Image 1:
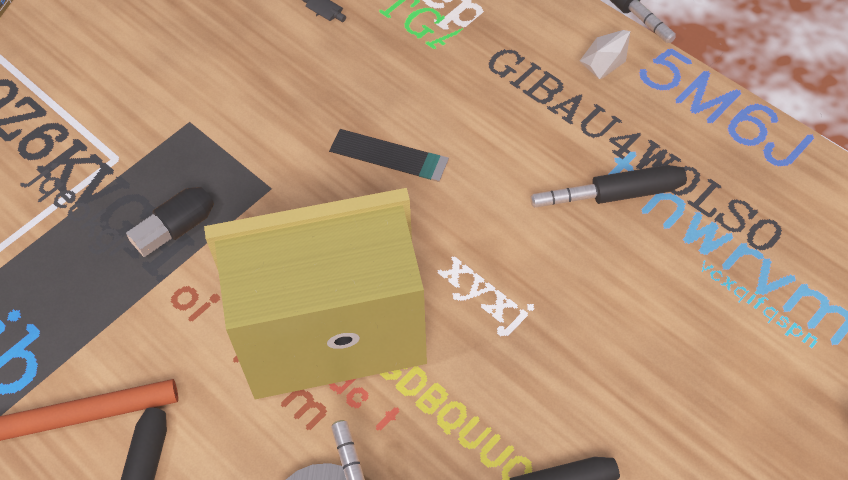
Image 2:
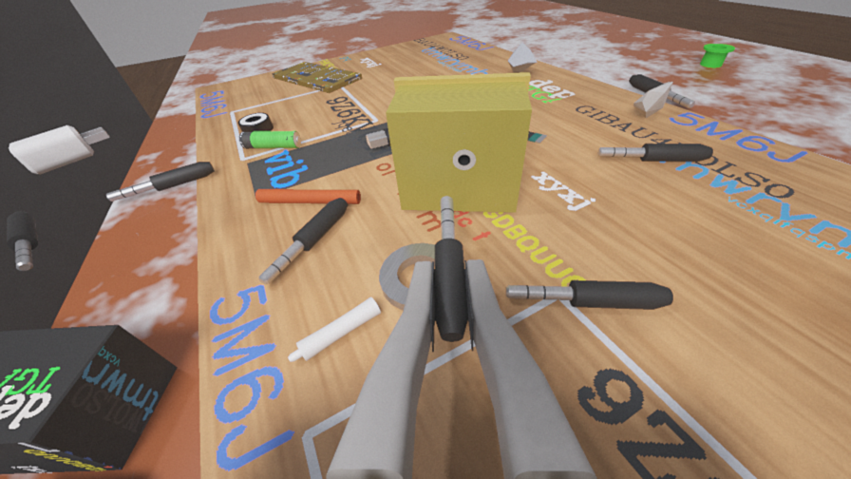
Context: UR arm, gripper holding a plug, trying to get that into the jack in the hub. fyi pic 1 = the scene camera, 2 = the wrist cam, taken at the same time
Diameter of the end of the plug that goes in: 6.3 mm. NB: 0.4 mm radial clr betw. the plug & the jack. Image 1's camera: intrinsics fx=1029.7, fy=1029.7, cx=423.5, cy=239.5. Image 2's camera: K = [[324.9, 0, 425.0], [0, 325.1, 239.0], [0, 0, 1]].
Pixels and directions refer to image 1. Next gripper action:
Tilt the plug's tail end 6° left and 6° towards the camera, pivoting on its tip. Shift the plug 7.4 mm right and 4.1 mm towards the camera. Then push it straight in.
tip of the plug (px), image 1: (338, 422)
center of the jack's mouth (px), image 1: (343, 340)
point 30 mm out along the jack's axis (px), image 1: (357, 413)
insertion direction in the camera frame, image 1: [-0.21, -0.83, 0.51]
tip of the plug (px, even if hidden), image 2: (446, 199)
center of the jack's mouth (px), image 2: (464, 160)
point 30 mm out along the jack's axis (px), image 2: (461, 193)
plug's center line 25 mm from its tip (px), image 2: (448, 238)
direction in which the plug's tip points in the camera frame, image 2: [0.01, -0.77, 0.64]
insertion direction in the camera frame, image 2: [0.12, -0.70, 0.70]
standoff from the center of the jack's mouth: 30.3 mm
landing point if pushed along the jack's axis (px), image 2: (450, 166)
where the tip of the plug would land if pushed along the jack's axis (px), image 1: (325, 349)

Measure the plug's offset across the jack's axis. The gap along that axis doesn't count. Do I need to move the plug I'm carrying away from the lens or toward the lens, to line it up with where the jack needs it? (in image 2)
I need to move it toward the lens.

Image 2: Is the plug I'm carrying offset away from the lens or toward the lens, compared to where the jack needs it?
It's offset away from the lens.

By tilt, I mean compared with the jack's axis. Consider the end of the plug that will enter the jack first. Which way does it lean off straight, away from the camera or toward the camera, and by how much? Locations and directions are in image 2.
Toward the camera, 5°

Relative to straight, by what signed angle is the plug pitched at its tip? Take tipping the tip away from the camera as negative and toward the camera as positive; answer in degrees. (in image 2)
+5°
